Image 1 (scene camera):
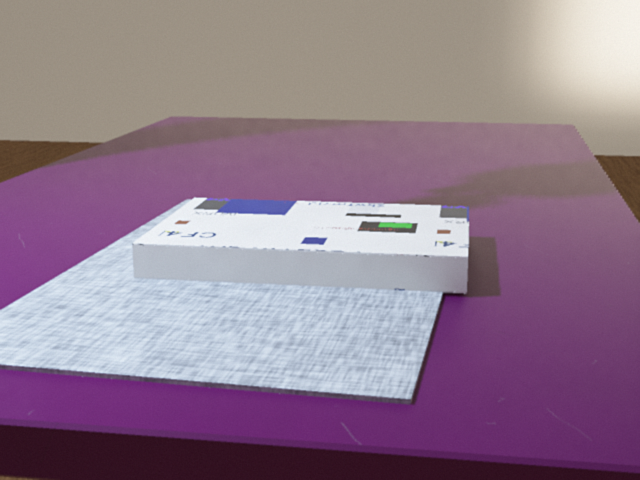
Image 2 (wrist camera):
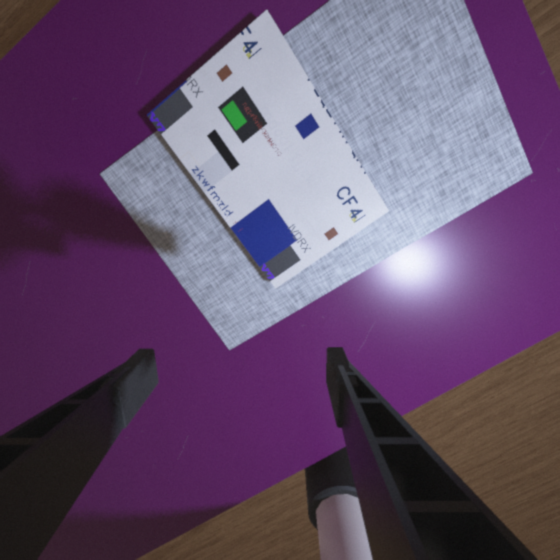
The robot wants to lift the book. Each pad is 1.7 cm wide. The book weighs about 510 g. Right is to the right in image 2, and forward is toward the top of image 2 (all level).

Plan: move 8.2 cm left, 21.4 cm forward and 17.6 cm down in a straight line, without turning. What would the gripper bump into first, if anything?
The book
